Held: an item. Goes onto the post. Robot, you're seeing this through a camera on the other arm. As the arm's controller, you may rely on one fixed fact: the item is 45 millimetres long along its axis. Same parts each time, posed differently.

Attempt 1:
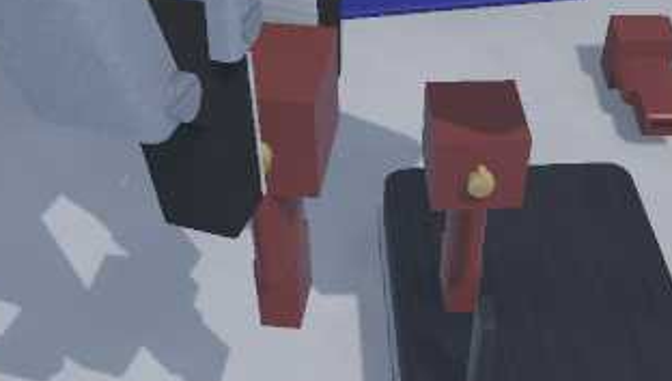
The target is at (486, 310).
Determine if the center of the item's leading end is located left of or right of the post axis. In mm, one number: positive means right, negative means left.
-33.9
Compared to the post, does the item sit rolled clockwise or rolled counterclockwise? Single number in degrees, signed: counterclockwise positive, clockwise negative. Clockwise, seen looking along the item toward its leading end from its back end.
-11
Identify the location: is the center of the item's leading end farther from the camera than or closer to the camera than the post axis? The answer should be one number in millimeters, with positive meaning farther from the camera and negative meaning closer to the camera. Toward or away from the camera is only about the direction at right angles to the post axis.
-3.5
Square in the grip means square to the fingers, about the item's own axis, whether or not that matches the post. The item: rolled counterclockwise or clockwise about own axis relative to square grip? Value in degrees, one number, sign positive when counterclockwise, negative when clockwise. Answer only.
11
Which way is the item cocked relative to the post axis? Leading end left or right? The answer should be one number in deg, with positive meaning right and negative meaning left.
0
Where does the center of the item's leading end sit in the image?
(287, 302)
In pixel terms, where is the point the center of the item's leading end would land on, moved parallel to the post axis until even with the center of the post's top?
(288, 320)
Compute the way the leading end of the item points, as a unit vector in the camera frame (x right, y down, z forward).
[-0.03, 0.66, 0.75]

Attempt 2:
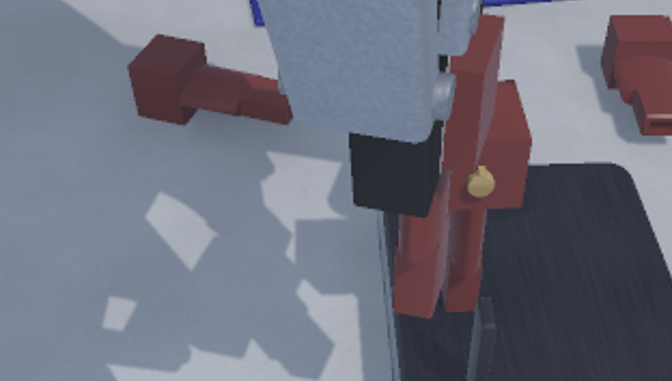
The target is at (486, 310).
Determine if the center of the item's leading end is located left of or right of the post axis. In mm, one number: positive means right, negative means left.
-11.8
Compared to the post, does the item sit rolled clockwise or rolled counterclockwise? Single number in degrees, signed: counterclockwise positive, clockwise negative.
-18
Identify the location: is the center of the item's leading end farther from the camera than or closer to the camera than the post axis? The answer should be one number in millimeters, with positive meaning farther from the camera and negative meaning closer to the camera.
-2.1
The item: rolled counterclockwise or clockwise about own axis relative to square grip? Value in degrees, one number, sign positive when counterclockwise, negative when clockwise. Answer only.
0
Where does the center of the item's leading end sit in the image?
(419, 294)
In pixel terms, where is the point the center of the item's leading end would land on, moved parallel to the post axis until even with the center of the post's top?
(418, 312)
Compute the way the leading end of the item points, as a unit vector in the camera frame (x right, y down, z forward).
[-0.03, 0.73, 0.69]

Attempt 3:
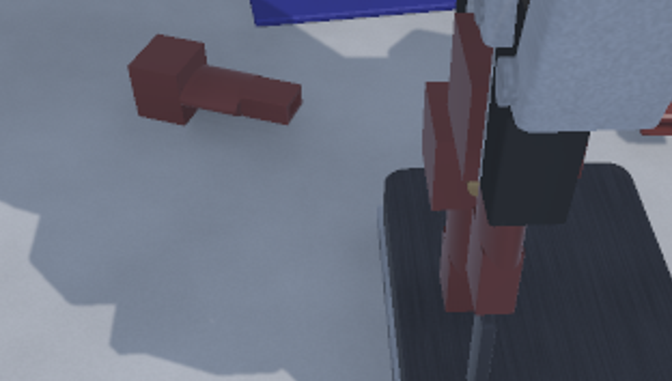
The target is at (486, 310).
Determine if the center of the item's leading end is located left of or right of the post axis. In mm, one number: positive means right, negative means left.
0.0
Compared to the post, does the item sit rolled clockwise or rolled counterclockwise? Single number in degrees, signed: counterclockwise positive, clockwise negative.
0
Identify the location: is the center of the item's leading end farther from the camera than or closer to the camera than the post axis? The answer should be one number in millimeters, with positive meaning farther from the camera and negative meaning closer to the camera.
0.0
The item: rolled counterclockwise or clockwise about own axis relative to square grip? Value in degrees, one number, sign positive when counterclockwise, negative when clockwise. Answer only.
0
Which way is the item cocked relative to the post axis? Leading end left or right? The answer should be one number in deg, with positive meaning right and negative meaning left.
0
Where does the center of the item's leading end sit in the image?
(489, 290)
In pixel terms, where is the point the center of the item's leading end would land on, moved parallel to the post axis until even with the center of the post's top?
(486, 310)
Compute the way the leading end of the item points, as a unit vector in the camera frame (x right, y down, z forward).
[-0.03, 0.66, 0.75]

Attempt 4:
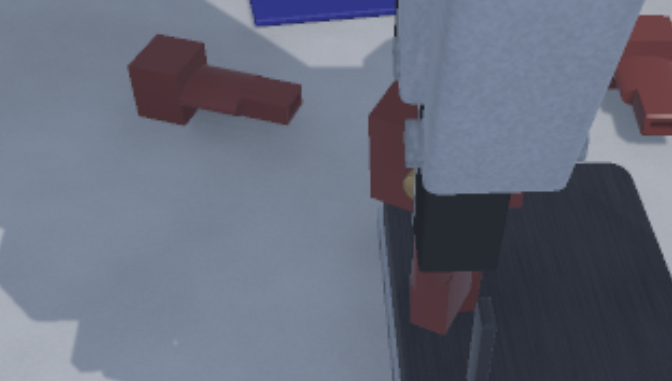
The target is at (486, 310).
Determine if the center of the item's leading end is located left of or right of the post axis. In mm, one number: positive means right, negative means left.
-8.0
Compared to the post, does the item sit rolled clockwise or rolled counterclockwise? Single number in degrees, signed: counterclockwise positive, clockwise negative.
-30
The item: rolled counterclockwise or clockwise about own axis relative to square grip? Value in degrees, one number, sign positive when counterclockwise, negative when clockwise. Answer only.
-30
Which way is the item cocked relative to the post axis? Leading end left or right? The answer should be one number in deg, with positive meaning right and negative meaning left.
1
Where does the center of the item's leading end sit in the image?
(440, 305)
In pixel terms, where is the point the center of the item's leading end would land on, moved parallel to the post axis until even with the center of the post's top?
(440, 308)
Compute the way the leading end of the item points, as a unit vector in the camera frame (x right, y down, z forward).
[0.00, 0.58, 0.81]
